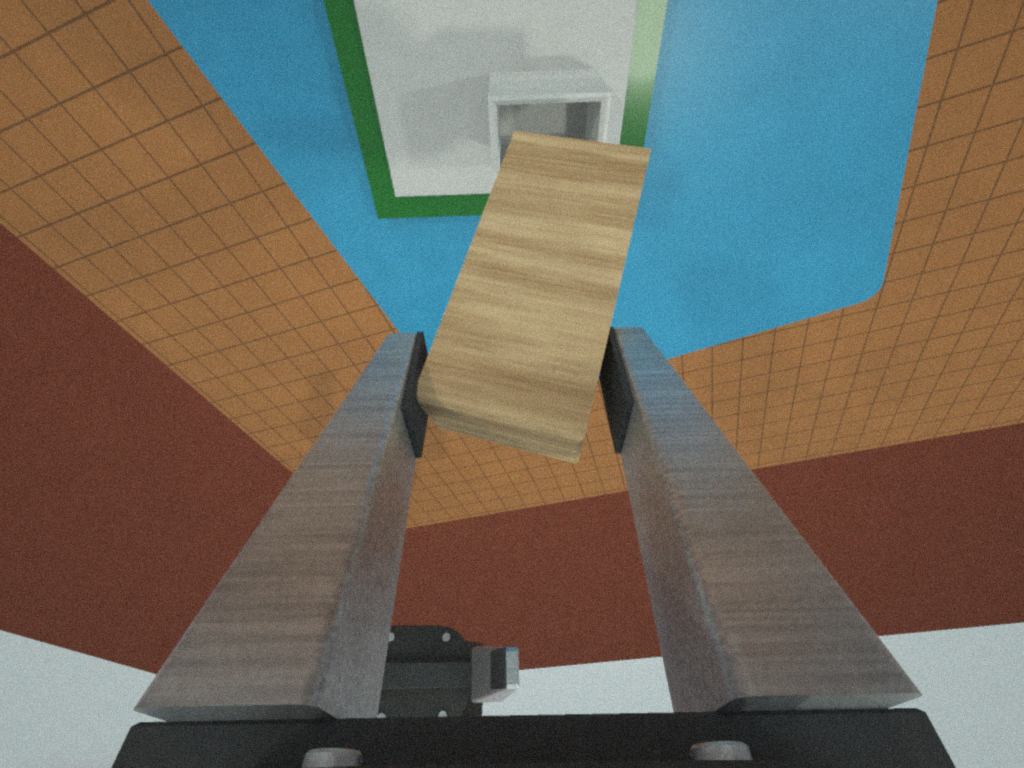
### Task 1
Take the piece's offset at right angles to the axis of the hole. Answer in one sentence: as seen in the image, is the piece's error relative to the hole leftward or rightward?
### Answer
Its error is rightward.
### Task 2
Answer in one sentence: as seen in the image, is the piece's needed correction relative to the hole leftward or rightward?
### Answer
Its needed correction is leftward.
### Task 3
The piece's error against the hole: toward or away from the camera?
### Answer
Toward
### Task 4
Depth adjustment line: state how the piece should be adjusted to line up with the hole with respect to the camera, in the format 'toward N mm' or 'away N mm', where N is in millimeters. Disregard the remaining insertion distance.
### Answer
away 5.4 mm
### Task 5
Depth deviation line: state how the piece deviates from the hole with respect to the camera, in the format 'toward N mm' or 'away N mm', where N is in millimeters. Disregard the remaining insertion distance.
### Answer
toward 5.4 mm
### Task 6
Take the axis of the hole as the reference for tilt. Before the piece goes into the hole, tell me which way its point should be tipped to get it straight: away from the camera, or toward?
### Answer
Away
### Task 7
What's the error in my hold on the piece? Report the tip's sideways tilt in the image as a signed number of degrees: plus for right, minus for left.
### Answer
24°
